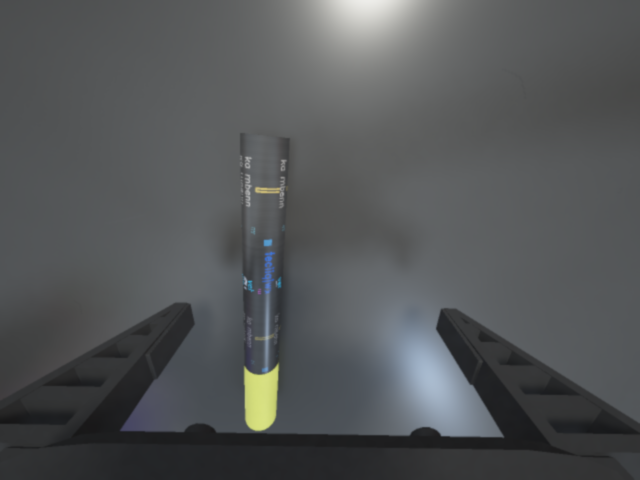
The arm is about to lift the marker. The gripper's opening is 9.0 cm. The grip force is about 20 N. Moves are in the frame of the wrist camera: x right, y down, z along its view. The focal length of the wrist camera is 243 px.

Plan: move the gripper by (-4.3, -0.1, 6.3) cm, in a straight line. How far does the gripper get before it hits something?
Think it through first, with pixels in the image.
Path of the gripper's tip: (316, 316) to (249, 282)
Height above the table: 2.3 cm to -3.6 cm
After 3.0 cm, a finger hits the table at (377, 308).
Answer: About 3.0 cm

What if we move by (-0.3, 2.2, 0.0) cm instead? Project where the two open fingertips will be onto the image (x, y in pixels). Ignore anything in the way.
(185, 374) and (430, 379)

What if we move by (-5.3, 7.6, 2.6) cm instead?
(108, 458) and (299, 461)
